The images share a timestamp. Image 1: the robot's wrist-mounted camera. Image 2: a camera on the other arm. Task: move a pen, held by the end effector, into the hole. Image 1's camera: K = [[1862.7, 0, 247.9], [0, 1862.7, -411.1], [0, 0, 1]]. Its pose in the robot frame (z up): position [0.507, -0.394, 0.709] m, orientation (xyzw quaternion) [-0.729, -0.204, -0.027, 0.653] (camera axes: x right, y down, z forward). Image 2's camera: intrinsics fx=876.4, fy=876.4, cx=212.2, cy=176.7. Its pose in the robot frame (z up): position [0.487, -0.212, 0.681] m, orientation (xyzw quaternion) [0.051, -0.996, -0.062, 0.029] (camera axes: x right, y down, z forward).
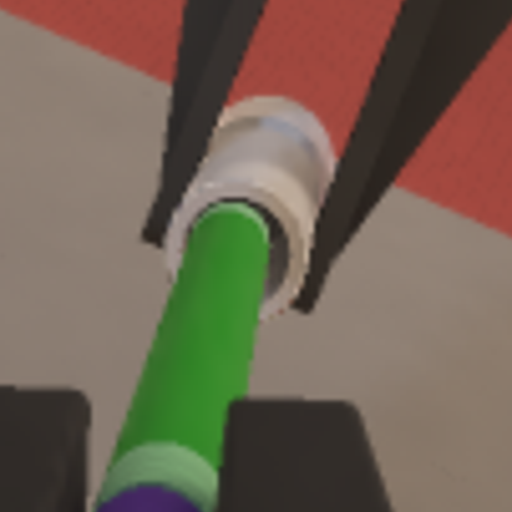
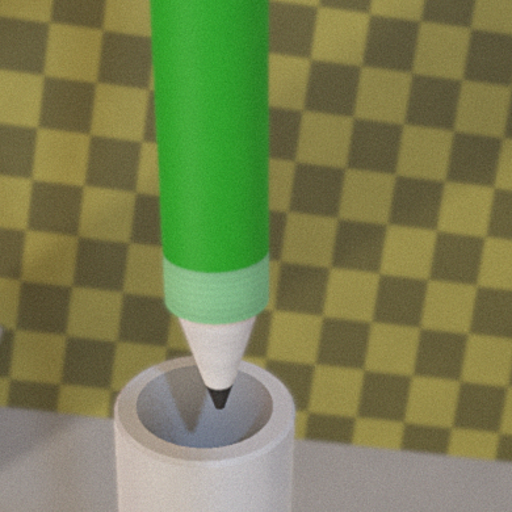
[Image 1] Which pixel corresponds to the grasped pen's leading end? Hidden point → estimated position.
(235, 222)
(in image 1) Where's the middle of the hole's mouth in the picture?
(235, 253)
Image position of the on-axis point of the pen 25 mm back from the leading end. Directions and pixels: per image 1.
(223, 270)
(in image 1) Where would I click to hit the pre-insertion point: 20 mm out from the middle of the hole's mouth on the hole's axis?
(221, 292)
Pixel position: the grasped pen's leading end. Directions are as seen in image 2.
(219, 406)
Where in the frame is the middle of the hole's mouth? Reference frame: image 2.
(204, 403)
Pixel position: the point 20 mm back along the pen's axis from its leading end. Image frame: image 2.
(214, 209)
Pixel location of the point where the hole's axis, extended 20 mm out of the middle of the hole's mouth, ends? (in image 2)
(203, 217)
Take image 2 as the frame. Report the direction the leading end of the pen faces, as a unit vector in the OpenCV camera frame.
[0.03, 0.93, 0.37]
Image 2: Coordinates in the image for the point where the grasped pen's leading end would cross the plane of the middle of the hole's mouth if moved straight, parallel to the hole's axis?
(219, 429)
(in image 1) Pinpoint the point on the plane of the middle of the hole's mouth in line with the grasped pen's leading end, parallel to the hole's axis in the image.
(237, 217)
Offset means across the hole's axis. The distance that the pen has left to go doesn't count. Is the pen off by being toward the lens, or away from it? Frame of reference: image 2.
Toward the lens, 4 mm.
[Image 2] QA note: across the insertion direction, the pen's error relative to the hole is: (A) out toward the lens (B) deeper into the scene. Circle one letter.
A
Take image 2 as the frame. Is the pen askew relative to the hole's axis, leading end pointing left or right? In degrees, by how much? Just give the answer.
1° right
